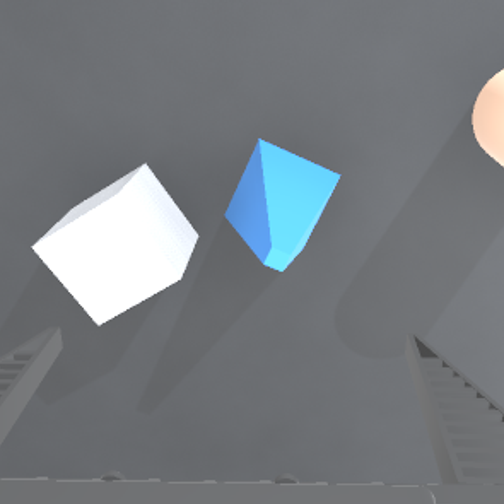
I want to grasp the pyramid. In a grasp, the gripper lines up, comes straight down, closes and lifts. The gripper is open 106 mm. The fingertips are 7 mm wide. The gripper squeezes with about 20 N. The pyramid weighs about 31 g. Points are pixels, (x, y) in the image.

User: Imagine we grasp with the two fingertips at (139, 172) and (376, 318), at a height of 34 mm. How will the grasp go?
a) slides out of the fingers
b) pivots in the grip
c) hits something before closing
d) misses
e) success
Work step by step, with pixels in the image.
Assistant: Way in: clear.
The fingers overlap it by 15 mm from their tips.
Width at the pads: 20 mm
Once gripped, the pads press on it about 15° from head-on.
Weight: about 31 g
Center of mass: (280, 211), 9 mm horizontally from the middle of where it's gripped
The pads can hold that.
Answer: e
